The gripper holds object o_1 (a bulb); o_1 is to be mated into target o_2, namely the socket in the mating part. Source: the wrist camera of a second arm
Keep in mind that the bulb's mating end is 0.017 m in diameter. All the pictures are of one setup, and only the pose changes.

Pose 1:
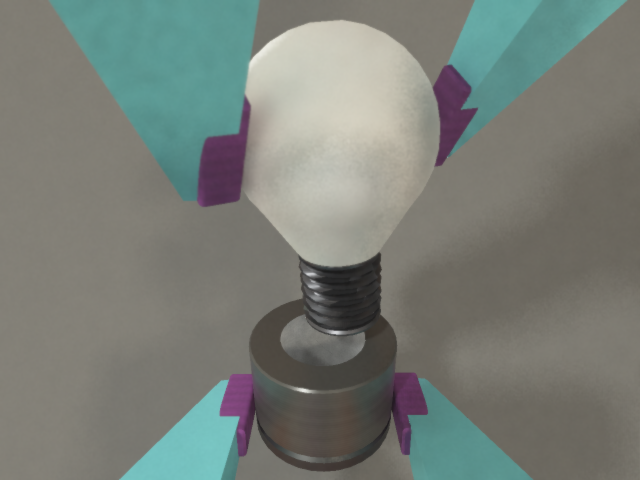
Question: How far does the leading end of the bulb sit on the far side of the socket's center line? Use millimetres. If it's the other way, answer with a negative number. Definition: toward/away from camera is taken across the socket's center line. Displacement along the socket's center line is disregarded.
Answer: +2

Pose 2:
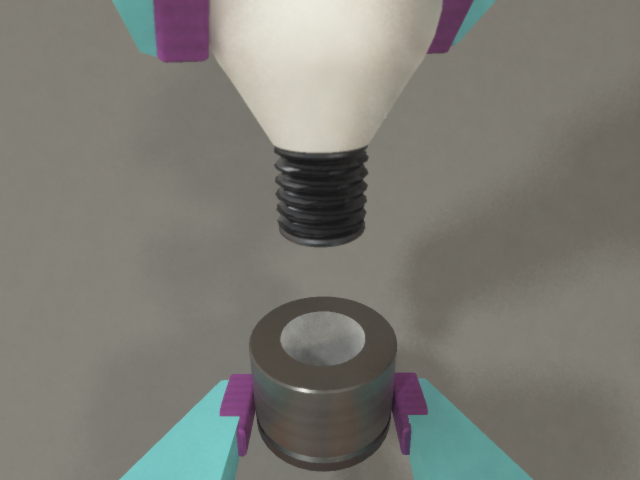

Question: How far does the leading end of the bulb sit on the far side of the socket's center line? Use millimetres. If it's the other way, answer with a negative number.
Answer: 0

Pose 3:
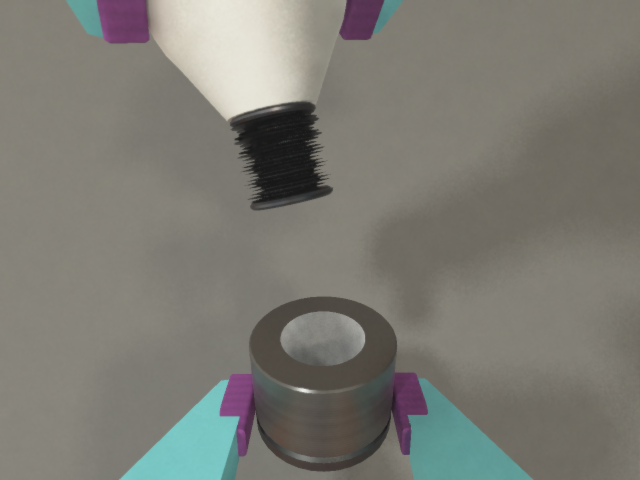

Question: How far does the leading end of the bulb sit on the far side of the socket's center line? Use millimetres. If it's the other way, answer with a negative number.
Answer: +3
